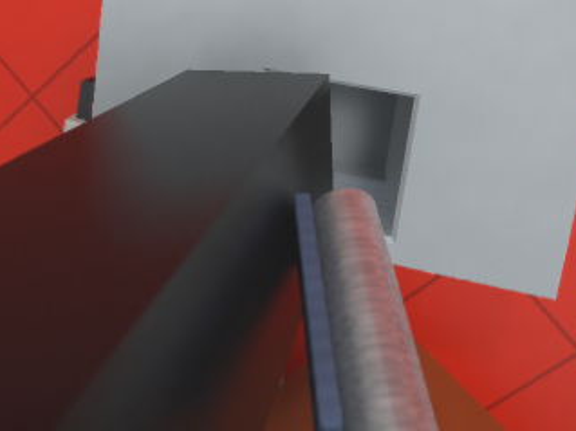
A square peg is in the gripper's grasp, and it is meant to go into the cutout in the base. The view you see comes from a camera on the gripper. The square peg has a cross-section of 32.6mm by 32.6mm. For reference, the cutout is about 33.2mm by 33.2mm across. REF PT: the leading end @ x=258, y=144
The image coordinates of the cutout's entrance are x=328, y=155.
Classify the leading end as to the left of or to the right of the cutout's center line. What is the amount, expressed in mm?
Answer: left, 15.4 mm
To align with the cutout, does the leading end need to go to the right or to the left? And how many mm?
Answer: right, 15.4 mm
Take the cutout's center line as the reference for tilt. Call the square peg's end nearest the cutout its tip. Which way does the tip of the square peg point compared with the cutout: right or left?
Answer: Right
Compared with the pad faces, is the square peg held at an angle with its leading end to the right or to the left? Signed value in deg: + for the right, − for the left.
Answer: 20
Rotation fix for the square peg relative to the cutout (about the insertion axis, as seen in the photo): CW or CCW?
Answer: CW
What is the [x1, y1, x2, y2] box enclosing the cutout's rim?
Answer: [248, 72, 415, 239]
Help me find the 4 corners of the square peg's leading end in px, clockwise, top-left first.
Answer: x=187, y=69, x=329, y=73, x=334, y=223, x=195, y=207
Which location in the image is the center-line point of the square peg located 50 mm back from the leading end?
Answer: x=127, y=297
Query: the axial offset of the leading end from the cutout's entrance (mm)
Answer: 4.9 mm
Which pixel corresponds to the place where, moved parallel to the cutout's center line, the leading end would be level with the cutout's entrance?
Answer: x=263, y=136
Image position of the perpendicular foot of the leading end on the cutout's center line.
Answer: x=326, y=165
